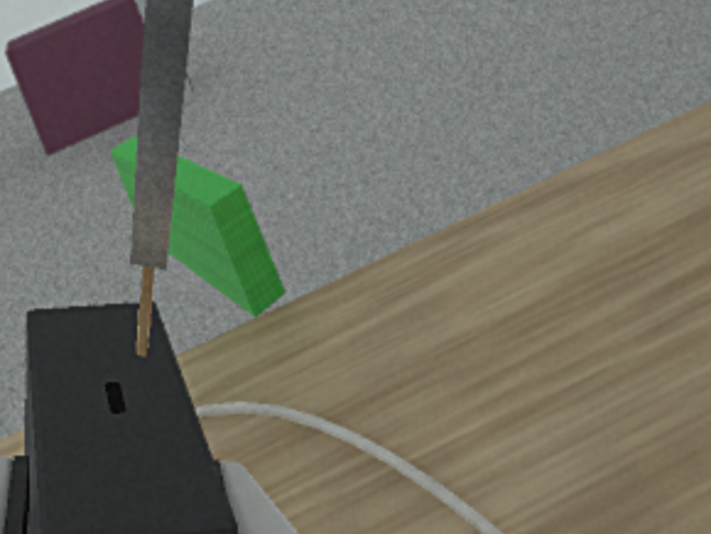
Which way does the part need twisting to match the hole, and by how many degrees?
Counterclockwise, 17°
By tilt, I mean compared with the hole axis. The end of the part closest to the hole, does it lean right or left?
It leans left.
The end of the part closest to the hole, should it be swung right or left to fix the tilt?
It should be swung right.
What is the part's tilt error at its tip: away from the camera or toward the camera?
The tip is off by 15° away from the camera.
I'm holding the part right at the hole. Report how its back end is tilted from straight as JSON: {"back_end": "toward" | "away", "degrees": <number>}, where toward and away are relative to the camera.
{"back_end": "toward", "degrees": 15}
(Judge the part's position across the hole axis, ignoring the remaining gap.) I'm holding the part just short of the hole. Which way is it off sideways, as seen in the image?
Right.
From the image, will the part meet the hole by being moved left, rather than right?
Yes
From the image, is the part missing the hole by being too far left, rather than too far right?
No
